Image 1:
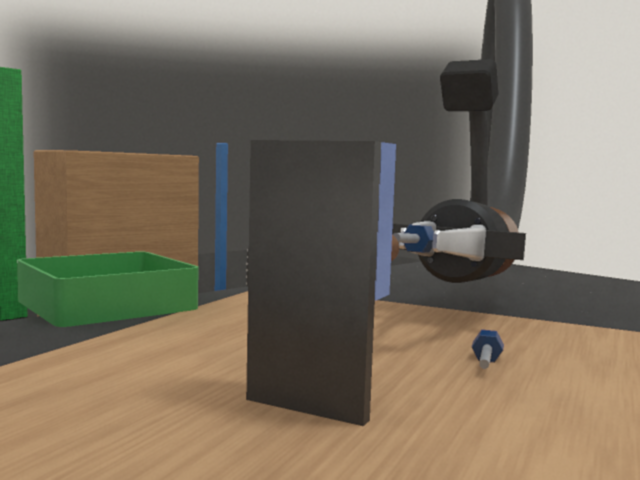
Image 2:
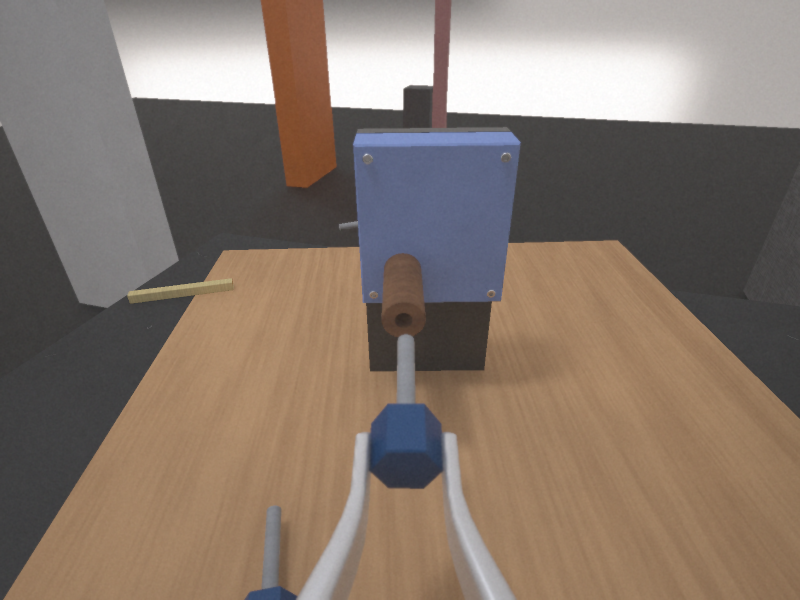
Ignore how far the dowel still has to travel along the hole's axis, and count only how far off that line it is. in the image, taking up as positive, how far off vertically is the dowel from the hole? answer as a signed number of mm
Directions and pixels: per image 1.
+3.9 mm
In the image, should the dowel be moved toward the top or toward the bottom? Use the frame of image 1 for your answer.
Bottom
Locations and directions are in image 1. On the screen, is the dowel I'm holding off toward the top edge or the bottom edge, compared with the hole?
top
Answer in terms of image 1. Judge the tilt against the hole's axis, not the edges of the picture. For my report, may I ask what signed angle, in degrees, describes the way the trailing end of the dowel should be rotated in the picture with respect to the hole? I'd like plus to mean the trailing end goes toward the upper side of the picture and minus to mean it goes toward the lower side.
+5°
